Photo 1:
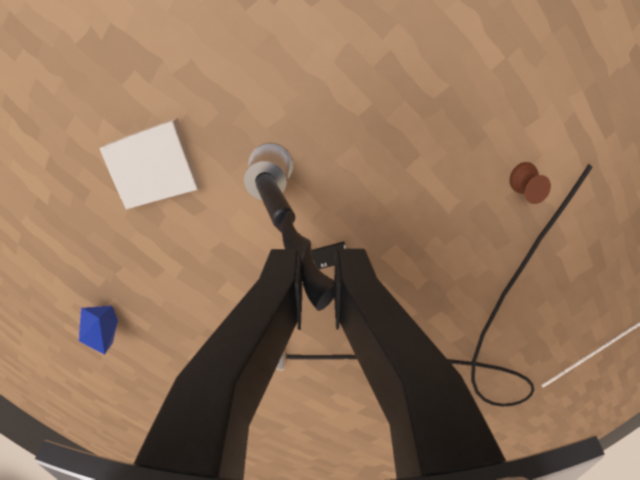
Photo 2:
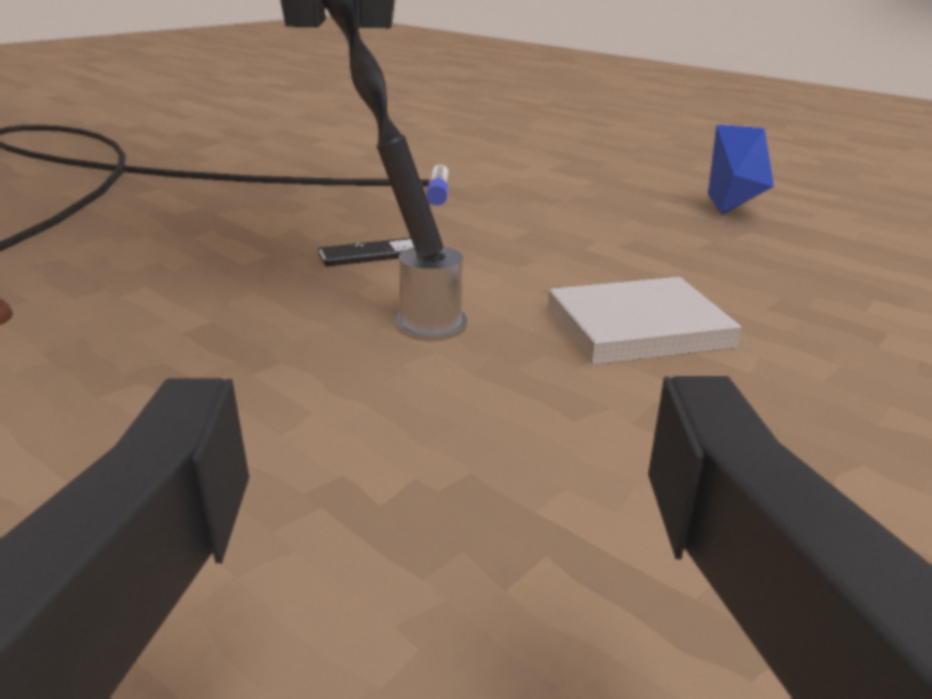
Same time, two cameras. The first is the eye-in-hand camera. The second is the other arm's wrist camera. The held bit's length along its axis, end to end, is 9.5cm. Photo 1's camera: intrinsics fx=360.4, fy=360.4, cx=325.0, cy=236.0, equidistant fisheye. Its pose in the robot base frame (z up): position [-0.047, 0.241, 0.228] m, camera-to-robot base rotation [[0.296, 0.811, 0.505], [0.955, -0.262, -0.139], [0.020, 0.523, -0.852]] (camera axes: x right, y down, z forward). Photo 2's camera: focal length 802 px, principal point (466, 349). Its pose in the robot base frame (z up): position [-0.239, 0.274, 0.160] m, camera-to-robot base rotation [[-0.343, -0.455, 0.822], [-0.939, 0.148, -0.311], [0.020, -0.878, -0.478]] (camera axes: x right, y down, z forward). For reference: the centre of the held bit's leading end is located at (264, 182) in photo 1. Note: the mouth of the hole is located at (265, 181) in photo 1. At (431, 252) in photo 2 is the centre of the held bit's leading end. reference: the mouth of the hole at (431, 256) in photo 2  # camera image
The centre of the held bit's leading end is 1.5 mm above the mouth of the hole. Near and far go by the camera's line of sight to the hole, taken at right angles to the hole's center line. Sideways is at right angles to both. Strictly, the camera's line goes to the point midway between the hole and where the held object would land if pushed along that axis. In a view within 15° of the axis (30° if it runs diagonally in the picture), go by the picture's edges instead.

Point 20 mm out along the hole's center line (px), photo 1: (259, 197)
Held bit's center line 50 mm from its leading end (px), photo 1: (288, 228)
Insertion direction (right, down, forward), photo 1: [-0.02, -0.52, 0.85]
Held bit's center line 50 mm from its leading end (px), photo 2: (381, 116)
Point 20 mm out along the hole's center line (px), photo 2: (431, 202)
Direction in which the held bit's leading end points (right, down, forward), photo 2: [0.30, 0.84, 0.46]
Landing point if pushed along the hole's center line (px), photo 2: (431, 256)
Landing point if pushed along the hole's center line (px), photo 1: (265, 181)

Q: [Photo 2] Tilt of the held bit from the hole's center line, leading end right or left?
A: Right

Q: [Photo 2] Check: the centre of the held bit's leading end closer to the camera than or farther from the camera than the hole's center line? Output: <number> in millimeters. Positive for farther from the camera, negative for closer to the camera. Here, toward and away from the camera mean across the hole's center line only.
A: -0.2
